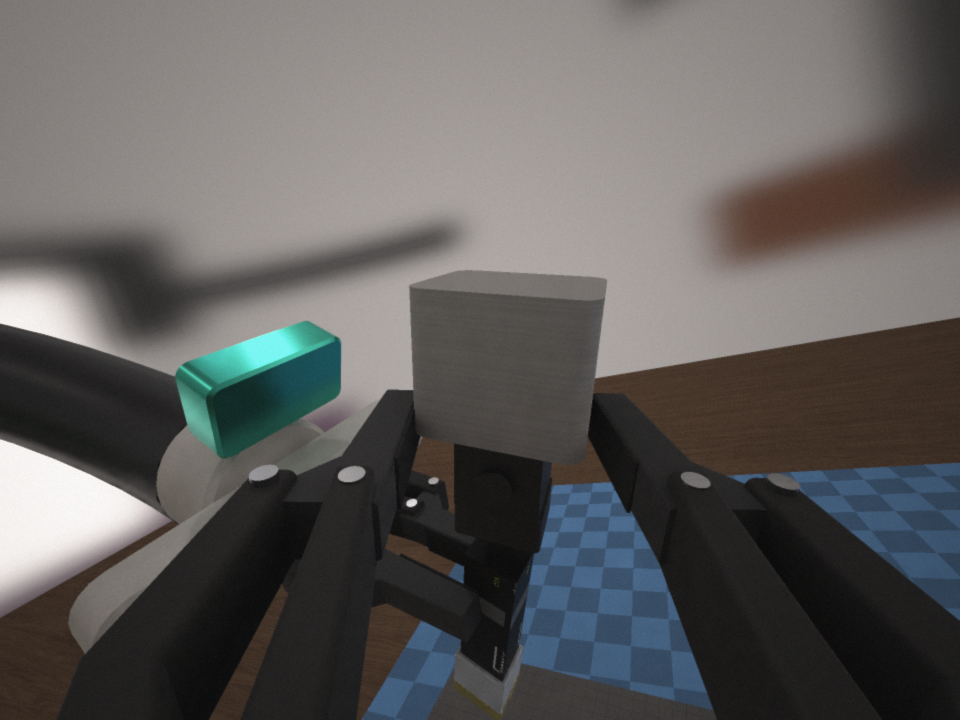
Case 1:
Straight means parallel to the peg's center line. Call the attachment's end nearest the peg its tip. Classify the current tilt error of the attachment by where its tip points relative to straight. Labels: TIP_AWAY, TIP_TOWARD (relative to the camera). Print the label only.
TIP_TOWARD

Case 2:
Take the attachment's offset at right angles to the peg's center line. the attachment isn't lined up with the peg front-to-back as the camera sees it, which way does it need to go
forward, toward the camera

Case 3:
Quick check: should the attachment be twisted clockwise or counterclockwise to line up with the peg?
clockwise

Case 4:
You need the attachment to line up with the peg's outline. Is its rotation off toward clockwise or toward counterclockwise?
It's off toward counterclockwise.

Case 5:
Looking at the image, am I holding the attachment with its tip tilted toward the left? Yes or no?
No

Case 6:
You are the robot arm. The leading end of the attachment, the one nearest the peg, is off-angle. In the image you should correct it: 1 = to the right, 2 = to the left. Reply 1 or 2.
2

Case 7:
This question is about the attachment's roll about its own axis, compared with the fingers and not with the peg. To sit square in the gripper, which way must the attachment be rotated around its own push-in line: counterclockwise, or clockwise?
It must be rotated counterclockwise, by 18 degrees.

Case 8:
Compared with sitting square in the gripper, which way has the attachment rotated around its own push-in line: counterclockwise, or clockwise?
It has rotated clockwise, by 18 degrees.
